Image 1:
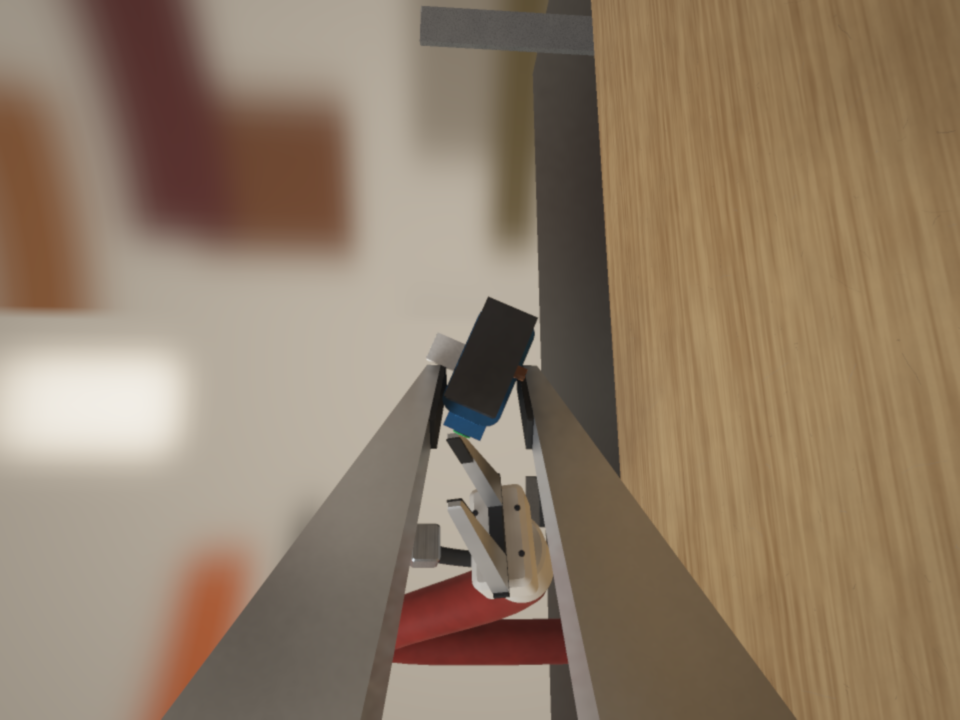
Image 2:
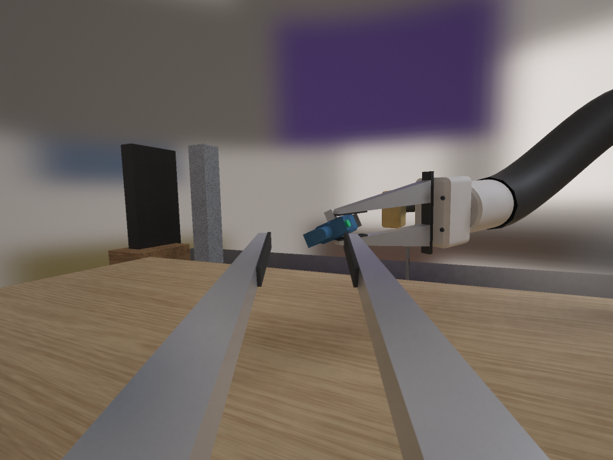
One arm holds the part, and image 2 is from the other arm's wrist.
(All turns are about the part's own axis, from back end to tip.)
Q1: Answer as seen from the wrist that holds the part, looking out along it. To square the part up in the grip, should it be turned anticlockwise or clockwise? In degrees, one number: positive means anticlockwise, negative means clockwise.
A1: 23
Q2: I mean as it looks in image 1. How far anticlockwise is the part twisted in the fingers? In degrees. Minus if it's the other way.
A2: -23
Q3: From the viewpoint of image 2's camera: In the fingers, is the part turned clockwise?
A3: No
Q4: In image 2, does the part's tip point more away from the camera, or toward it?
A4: Toward
